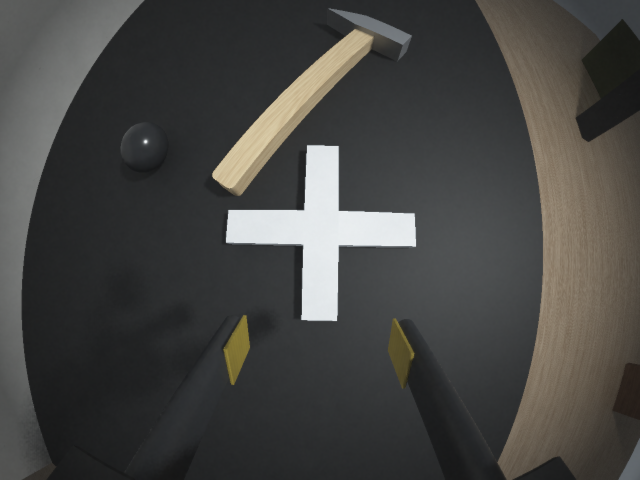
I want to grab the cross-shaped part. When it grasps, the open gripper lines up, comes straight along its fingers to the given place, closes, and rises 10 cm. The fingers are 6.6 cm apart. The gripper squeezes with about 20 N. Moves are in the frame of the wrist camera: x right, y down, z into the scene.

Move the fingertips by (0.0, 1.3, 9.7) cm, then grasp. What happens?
It's held firmly, and lifts cleanly.

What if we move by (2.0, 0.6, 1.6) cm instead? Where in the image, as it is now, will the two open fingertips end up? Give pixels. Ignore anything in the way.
(295, 333) and (417, 331)

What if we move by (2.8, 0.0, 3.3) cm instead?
(310, 313) and (419, 312)

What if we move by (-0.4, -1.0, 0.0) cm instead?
(239, 311) and (383, 315)

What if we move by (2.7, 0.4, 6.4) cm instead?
(311, 306) and (402, 306)

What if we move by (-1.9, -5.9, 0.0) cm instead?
(207, 205) and (351, 206)

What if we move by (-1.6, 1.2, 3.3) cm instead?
(239, 330) and (348, 335)

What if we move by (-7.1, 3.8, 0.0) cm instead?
(143, 377) and (246, 399)
